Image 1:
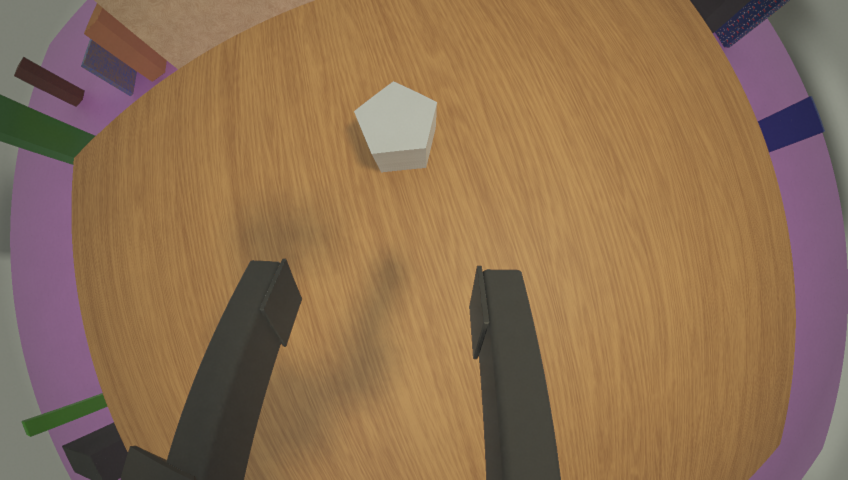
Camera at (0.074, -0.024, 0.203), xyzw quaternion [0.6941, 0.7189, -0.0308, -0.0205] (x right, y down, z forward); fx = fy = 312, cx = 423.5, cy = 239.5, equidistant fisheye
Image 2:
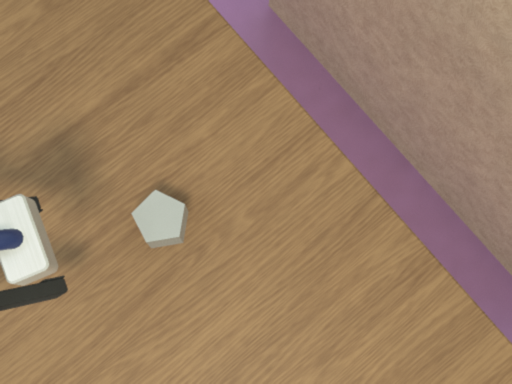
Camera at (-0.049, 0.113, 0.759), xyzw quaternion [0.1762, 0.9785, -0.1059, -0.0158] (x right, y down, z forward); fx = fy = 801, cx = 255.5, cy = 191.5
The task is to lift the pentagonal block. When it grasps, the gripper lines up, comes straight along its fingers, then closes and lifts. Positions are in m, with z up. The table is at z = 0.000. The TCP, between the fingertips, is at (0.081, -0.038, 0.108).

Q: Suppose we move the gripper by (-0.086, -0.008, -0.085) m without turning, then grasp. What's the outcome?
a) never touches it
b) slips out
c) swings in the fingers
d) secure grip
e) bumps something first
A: d

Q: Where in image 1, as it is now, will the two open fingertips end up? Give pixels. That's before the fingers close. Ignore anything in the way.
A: (351, 134) and (442, 134)
